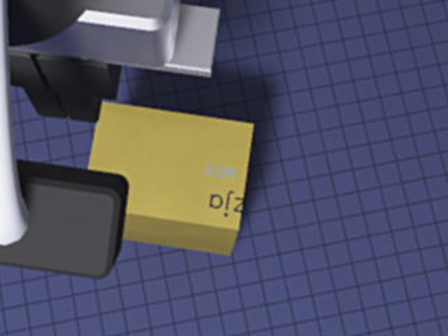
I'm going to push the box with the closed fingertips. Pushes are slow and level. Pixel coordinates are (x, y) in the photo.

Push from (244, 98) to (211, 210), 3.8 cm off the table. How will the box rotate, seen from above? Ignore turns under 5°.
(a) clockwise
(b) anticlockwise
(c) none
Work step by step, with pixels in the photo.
In the photo, it goes mostly down.
The center of mass is at (170, 184).
The push's line passes right of the center of mass.
Pushing down, right of the center of mass, turns it clockwise.
Answer: a
